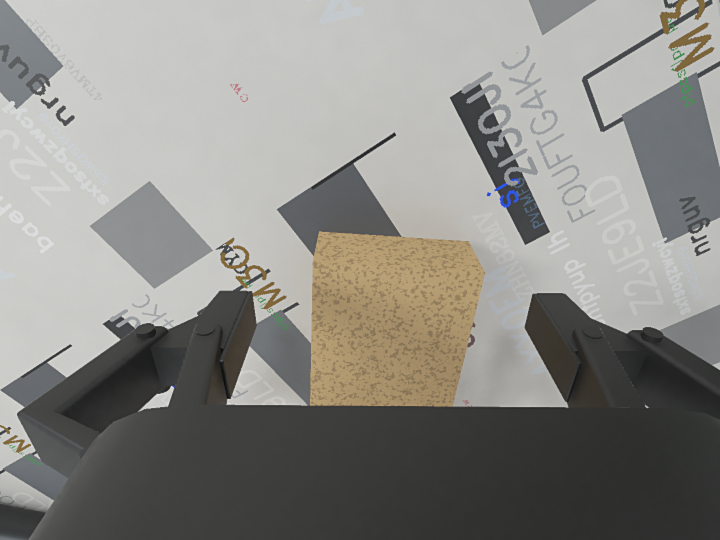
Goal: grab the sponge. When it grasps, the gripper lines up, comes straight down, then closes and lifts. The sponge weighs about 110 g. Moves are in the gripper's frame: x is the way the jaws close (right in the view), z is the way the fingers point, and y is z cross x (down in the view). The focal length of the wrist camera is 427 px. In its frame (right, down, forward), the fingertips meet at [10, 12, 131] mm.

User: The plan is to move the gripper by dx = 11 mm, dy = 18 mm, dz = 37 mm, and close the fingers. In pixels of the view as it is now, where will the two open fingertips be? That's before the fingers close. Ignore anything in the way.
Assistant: [307, 294] and [515, 296]

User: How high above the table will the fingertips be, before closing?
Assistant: 8 mm

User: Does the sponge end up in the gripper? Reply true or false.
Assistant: true
